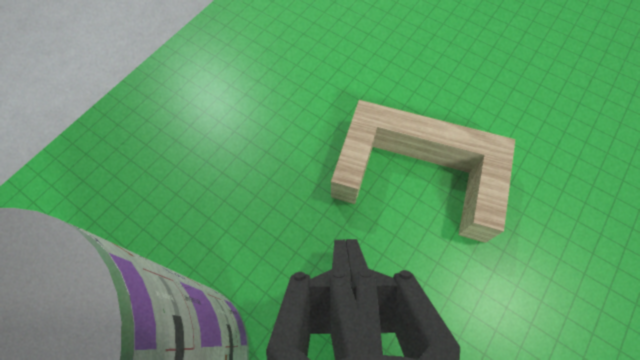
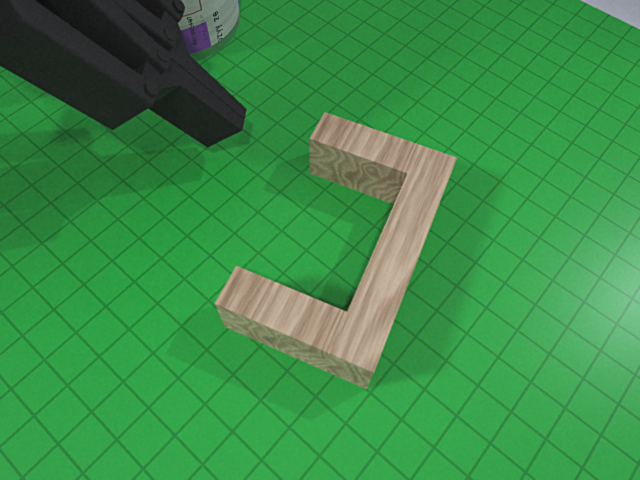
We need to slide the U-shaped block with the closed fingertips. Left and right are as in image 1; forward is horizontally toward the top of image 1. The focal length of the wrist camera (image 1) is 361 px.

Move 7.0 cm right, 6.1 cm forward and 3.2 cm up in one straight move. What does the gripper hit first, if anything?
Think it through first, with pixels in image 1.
Path of the gripper's tip: [345, 258] to [489, 118]
Height above the table: 1.6 cm to 4.8 cm
Nothing is in the way.
Answer: Nothing

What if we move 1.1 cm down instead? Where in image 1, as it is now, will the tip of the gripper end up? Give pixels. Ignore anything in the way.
[344, 262]

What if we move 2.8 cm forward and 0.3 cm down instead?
[344, 208]

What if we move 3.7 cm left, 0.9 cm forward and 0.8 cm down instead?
[274, 245]

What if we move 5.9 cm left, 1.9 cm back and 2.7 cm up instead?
[207, 291]
